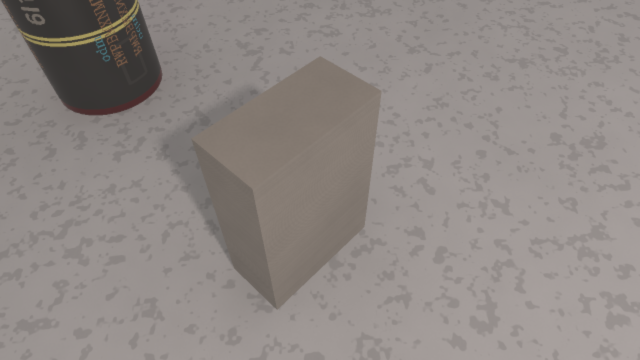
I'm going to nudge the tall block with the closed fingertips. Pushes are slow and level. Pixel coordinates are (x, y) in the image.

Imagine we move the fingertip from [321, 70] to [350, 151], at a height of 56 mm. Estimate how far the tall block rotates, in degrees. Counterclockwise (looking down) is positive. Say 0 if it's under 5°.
-37
